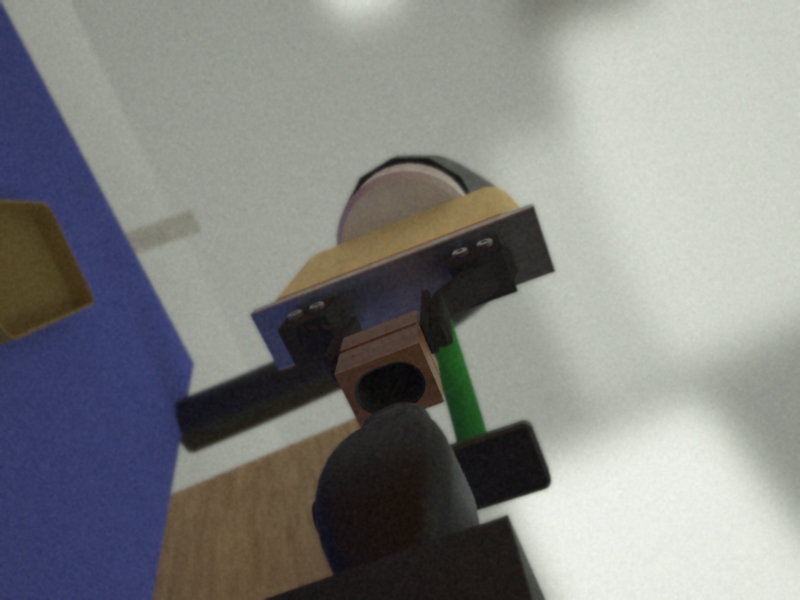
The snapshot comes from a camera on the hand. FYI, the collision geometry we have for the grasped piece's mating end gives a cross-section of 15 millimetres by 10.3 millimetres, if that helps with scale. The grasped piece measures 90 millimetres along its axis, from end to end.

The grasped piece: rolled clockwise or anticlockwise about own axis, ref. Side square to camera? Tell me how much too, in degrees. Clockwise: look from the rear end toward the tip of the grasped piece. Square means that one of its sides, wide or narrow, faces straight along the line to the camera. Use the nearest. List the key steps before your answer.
Across its tip, its midline runs from (382, 417) to (410, 407)
Square to the camera, that would run from (381, 412) to (411, 412)
So it's rolled about 22° anticlockwise
Answer: anticlockwise, 22°
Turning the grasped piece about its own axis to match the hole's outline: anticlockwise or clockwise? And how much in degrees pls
clockwise, 1°
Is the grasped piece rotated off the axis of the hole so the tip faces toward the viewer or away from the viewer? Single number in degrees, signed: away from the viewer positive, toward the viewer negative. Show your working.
Tip at (396, 412)
30 mm back along its center line: (398, 510)
If it were straight, that would be at (396, 506)
The difference has a component of 3.8 px away from the viewer
At about 5.1 px/mm, that's 3.8 / 5.1 = 0.7 mm
Its rear end leans asin(0.7 / 30) = 1° that way, so its tip points toward the viewer
Answer: -1
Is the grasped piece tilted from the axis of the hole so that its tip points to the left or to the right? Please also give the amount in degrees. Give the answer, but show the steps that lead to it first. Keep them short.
Tip at (396, 412)
30 mm back along its center line: (398, 510)
If it were straight, that would be at (396, 506)
The difference has a component of 1.6 px to the right
At about 6.14 px/mm, that's 1.6 / 6.14 = 0.3 mm
Its rear end leans asin(0.3 / 30) = 1° that way, so its tip points to the left
Answer: left, 1°
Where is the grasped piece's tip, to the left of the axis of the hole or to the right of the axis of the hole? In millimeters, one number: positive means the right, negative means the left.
1.4
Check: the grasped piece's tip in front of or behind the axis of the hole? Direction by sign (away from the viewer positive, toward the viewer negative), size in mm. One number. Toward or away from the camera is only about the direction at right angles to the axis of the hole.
1.7
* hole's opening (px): (390, 388)
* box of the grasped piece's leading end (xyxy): [381, 401, 411, 423]
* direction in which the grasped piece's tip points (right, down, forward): [-0.02, -0.33, 0.94]
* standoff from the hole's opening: 7.7 mm
